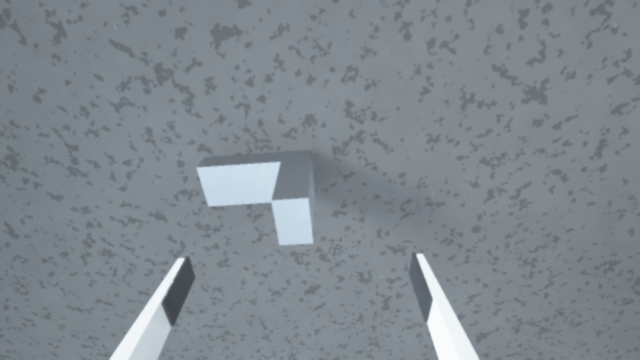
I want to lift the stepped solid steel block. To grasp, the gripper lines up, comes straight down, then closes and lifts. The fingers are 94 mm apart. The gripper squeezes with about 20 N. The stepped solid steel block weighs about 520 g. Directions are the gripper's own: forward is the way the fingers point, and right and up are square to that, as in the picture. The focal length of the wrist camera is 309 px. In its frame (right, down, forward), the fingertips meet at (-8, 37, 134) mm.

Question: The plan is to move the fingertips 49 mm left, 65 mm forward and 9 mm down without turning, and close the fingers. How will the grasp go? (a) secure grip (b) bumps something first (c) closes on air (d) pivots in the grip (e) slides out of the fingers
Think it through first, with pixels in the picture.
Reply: Open fingertips: (155, 201) and (304, 199)
Their height above the table: 37 mm
Way in: a finger hits the stepped solid steel block at (303, 214).
Answer: b

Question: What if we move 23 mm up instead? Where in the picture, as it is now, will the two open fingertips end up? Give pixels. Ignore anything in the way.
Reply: (179, 224) and (417, 219)

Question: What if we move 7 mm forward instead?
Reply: (198, 254) and (406, 250)
